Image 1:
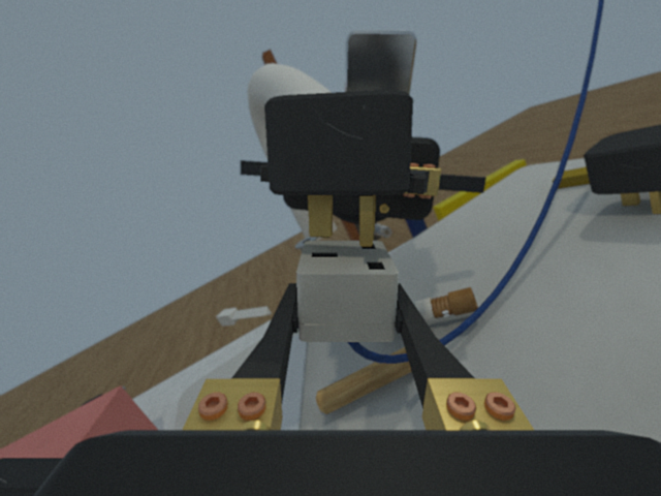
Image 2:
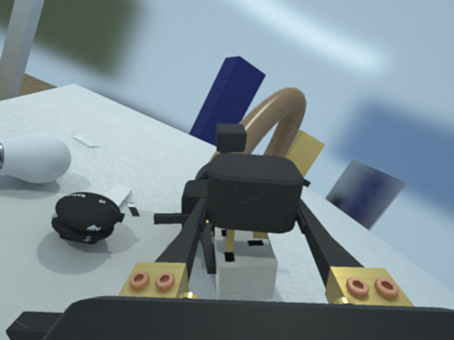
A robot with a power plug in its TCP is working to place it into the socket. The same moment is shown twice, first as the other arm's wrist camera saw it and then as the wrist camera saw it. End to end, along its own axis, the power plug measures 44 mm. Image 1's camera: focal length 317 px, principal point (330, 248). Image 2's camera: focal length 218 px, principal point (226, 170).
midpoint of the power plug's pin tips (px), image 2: (246, 235)
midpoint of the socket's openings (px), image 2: (243, 243)
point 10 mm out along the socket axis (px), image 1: (345, 228)
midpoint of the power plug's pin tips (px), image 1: (341, 236)
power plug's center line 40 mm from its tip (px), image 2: (253, 172)

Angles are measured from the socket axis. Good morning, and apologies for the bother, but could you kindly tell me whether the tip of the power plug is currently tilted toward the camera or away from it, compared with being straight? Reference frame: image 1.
Toward
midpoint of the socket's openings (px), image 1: (345, 255)
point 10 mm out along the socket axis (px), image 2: (244, 228)

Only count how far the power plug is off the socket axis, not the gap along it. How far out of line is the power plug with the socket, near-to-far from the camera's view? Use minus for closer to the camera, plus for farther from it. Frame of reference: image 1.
+1.5 mm

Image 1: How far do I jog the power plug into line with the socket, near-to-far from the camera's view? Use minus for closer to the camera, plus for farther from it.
-1.5 mm
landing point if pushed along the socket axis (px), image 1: (341, 253)

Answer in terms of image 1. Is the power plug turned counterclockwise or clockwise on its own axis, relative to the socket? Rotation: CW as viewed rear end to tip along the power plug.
clockwise
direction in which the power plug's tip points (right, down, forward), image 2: [-0.06, 0.93, 0.37]
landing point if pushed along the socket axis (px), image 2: (245, 244)

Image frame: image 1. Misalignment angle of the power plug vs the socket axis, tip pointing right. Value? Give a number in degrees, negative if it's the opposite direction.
1

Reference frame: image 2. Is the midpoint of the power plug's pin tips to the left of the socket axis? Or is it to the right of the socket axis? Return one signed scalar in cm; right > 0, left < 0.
0.17

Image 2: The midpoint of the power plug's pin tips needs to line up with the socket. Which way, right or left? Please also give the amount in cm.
left, 0.17 cm
